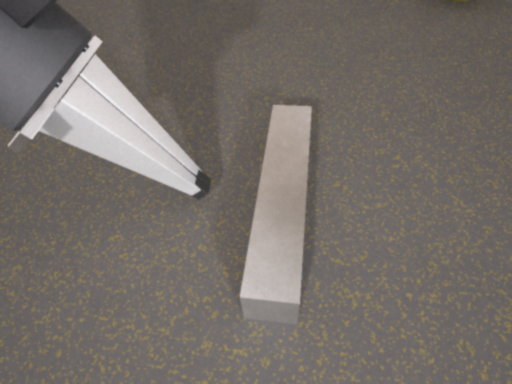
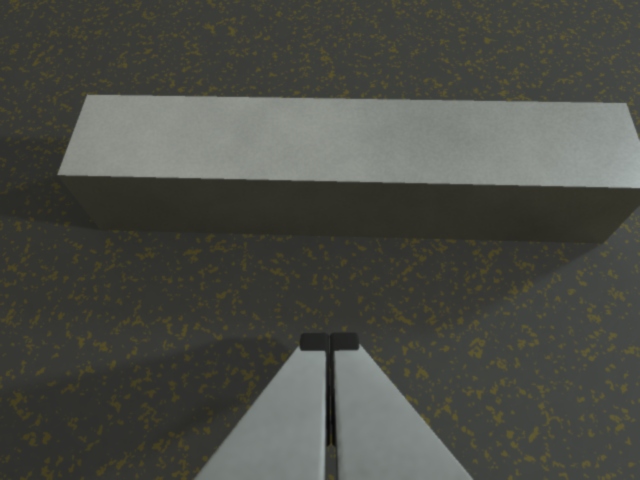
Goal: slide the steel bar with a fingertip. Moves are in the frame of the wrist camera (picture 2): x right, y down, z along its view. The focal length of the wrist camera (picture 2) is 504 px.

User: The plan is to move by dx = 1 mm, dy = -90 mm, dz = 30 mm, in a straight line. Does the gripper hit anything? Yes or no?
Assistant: Yes

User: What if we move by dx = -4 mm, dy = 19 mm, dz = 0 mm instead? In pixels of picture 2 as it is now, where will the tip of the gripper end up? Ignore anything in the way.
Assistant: (313, 422)
